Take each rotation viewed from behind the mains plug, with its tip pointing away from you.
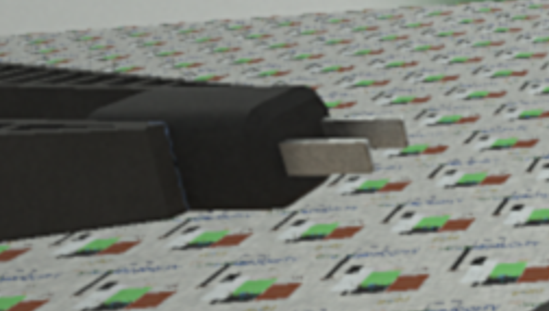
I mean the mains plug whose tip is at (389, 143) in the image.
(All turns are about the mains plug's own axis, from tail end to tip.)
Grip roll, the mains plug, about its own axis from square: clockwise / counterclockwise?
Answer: clockwise

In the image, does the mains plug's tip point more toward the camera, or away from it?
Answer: toward

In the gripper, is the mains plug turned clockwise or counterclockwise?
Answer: clockwise
